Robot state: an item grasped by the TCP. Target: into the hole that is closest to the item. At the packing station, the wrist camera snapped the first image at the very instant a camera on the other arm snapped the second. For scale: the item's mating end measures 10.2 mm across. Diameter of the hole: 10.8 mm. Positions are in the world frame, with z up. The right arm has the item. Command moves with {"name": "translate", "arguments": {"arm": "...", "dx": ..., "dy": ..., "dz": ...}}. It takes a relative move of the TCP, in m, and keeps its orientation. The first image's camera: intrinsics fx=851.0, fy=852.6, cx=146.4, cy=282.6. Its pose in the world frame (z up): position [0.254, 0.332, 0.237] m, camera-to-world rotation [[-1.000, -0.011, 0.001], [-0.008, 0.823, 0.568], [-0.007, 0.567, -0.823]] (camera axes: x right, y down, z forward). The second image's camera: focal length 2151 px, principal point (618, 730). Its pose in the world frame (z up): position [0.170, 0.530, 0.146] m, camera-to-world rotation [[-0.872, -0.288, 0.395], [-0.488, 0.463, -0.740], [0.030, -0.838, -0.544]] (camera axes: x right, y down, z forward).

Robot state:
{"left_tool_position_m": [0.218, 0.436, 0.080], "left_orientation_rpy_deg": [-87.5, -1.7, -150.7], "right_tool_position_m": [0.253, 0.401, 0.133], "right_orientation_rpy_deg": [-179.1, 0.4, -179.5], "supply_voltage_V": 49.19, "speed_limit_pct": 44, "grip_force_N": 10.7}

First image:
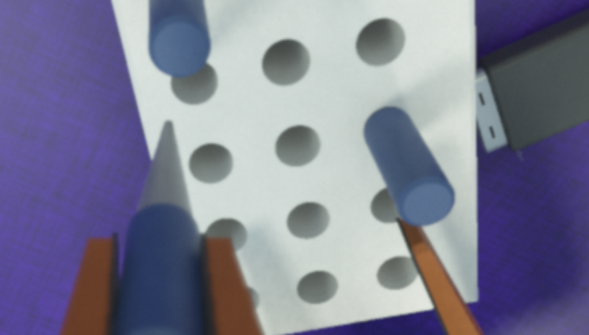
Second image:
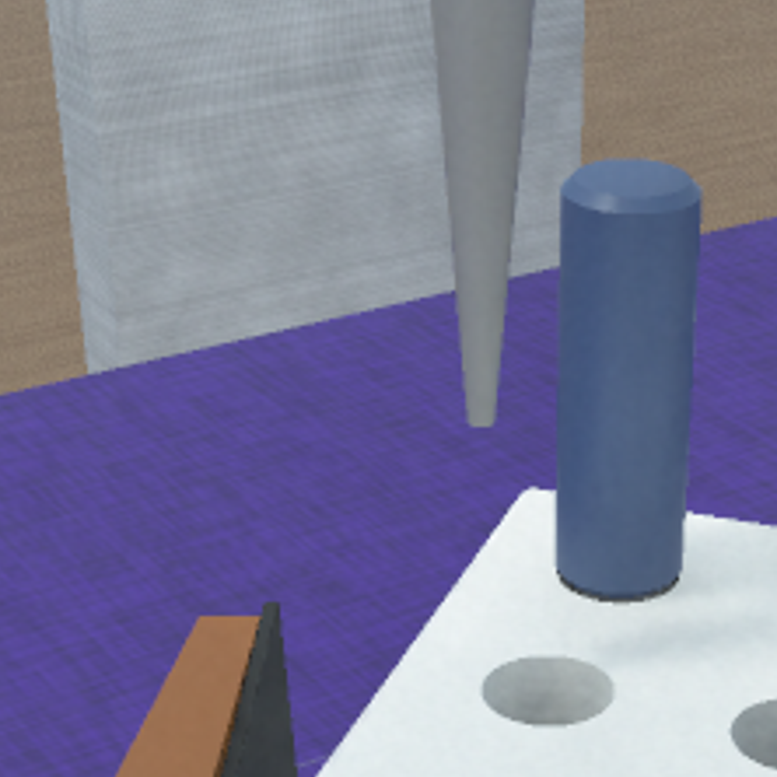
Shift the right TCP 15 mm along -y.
{"name": "translate", "arguments": {"arm": "right", "dx": 0.000, "dy": -0.015, "dz": 0.000}}
